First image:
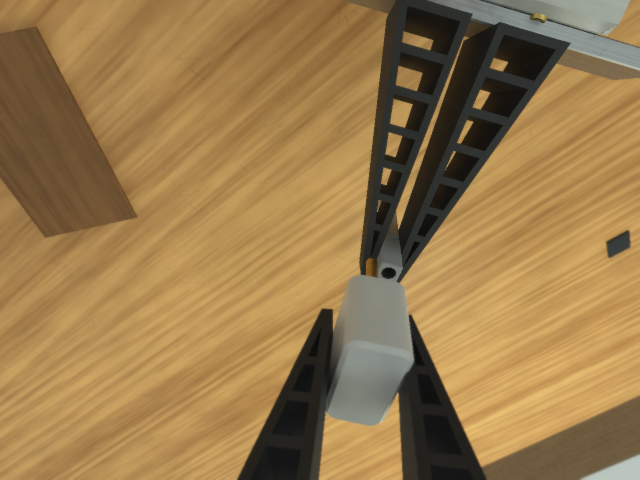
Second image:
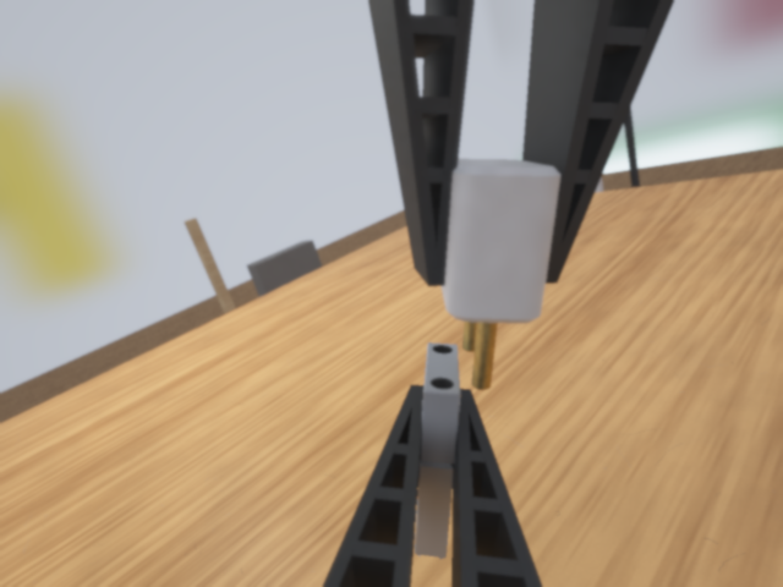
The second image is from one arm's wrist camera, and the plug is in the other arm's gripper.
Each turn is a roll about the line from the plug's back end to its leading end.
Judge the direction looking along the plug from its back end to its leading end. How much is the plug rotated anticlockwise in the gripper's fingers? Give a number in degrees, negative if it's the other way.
-12
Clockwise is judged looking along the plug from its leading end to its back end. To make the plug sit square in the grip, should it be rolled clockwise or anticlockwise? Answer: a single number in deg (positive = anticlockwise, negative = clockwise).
-12
